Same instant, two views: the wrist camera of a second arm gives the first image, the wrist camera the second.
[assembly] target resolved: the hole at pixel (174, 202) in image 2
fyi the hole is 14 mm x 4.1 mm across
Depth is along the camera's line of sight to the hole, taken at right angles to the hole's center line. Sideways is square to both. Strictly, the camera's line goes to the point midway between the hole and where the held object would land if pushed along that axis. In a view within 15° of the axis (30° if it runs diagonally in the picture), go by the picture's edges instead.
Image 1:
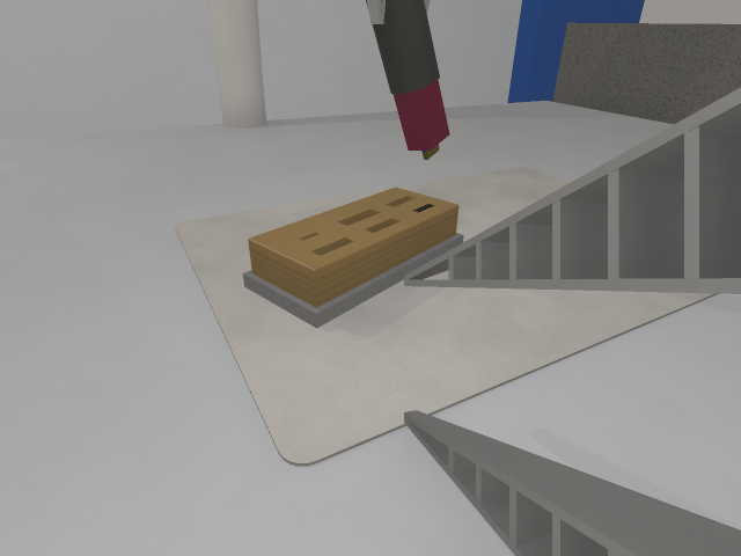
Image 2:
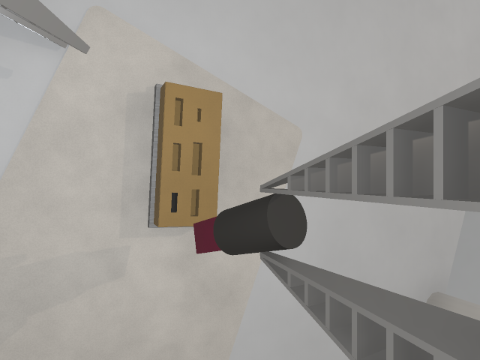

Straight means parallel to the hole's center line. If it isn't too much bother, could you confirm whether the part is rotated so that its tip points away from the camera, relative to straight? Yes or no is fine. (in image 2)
No

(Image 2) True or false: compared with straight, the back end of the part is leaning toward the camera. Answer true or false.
false

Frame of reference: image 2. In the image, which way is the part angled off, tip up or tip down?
Tip down

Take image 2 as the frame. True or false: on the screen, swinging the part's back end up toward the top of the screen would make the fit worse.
True

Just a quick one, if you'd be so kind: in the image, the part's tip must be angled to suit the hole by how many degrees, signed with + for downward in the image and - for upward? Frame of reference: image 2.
-18.2°

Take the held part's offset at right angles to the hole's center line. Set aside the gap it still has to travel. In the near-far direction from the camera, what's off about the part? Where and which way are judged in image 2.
It's too far from the camera.

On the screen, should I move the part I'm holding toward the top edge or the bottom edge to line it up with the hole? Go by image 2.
top
